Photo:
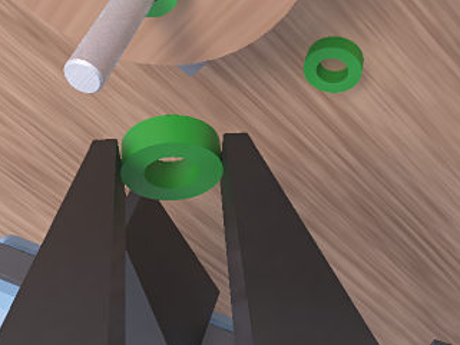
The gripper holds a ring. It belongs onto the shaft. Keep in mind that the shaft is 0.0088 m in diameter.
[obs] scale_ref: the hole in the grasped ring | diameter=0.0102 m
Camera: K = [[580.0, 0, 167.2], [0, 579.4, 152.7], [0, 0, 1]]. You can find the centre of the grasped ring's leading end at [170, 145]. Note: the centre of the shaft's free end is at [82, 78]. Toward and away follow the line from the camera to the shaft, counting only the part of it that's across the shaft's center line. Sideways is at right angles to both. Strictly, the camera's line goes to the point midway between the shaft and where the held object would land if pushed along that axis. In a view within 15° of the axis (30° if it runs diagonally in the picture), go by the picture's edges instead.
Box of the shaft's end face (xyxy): [65, 63, 99, 92]
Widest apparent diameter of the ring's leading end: 99 px
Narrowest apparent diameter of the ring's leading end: 59 px
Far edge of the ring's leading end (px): [153, 171]
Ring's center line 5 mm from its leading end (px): [171, 167]
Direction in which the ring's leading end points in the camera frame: [-0.03, -0.80, 0.59]
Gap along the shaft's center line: 10 mm
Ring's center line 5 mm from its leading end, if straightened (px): [162, 164]
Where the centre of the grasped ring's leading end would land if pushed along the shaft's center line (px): [186, 108]

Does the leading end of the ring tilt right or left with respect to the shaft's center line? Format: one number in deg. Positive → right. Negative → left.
-21

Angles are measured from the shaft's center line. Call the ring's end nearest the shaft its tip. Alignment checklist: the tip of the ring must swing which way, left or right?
right
